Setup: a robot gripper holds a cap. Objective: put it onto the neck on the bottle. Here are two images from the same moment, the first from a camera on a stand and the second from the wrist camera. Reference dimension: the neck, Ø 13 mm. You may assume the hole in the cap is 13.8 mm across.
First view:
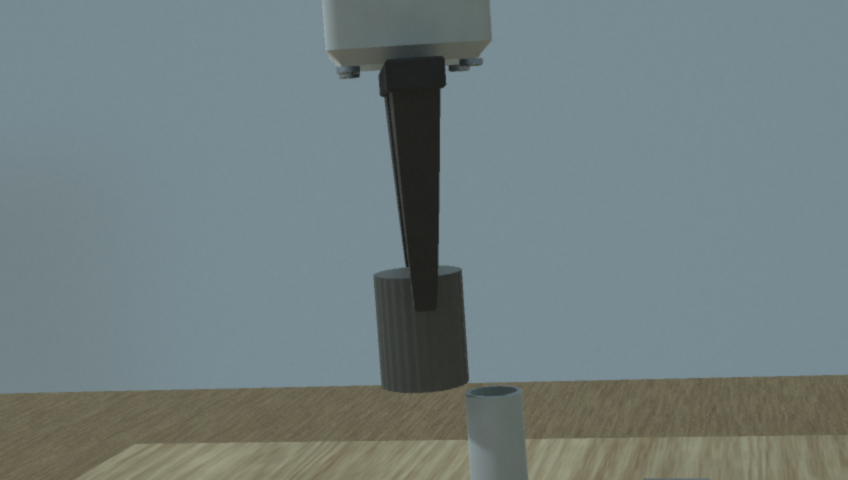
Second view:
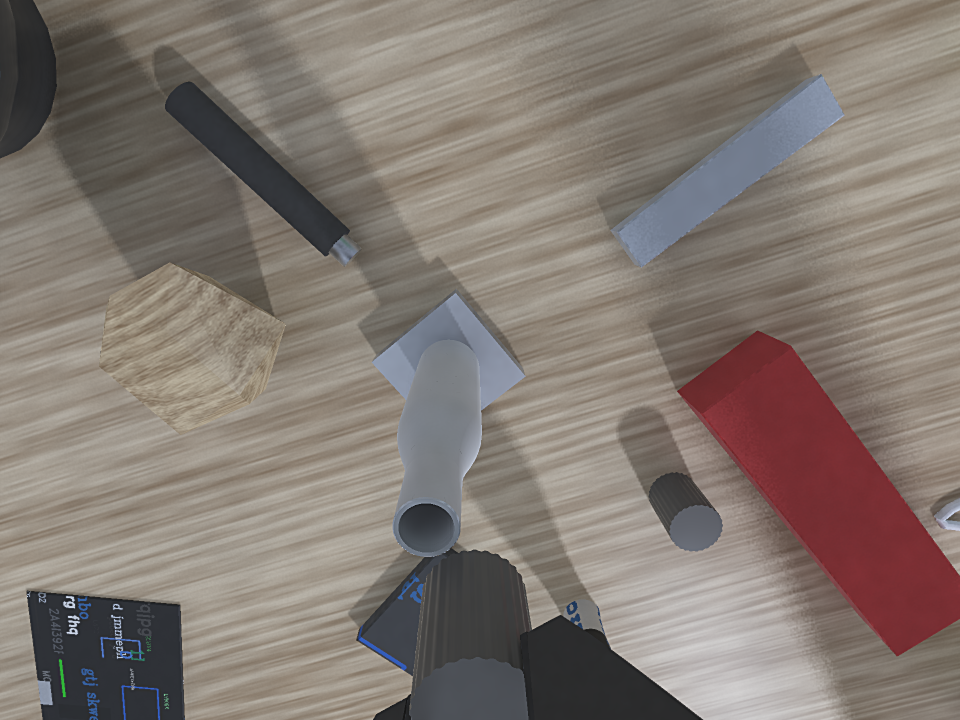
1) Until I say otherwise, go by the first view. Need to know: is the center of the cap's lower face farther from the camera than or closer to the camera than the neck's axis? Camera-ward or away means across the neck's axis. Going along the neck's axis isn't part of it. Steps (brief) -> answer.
The first view: leading end at [425, 383], neck at [493, 391]
The second view: leading end at [474, 594], neck at [426, 528]
Let g be the gap along the axis, d the offset away from the first view's camera, and s the offset to the right in the first view
s ≈ -15.2 mm
In the first view it looks 2.7 mm out along the axis: 0.98 g + 0.2 d + 0.01 s = 2.7
In the second view it looks 10.7 mm across the axis (right is positive): -0.78 d - 0.62 s = 10.7
Solving: g = 3.2 mm, d = -1.6 mm
Answer: closer
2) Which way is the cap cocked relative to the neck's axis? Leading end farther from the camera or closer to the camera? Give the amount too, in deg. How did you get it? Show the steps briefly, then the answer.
If it were straight, the cap would be seen about 79° from end-on
It's seen about 78° from end-on
Its tail end leans 79 - 78 = 1° closer to the camera, so its leading end points farther from the camera
Answer: farther, 1 degree
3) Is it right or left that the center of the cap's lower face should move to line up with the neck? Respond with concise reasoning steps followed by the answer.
Leading end at [425, 383], neck at [493, 391]
Gap along the axis ≈ 3.2 mm
Pushed straight on, it lands at [426, 397]
Its miss has a component of 67.5 px left
Scale that way ≈ 4.44 px/mm
Offset = 67.5 / 4.44 = 15.2 mm
Answer: right
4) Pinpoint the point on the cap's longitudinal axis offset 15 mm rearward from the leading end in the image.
[420, 317]
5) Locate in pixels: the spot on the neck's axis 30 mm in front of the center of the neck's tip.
[484, 259]
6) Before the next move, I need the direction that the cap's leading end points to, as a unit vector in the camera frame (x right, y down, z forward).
[0.07, 0.99, 0.11]
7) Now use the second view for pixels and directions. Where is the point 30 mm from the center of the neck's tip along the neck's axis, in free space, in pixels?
[408, 653]
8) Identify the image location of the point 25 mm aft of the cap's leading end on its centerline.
[476, 711]
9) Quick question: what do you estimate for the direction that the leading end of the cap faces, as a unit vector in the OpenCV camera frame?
[-0.02, -0.26, 0.96]
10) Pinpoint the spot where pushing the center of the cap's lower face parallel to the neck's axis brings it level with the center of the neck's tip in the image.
[474, 583]
